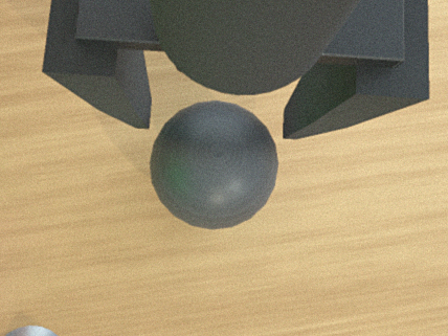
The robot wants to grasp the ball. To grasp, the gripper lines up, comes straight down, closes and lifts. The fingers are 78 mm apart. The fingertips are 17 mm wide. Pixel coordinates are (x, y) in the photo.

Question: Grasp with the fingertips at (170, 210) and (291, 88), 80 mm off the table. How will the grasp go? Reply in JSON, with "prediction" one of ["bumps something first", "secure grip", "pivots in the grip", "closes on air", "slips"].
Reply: {"prediction": "closes on air"}
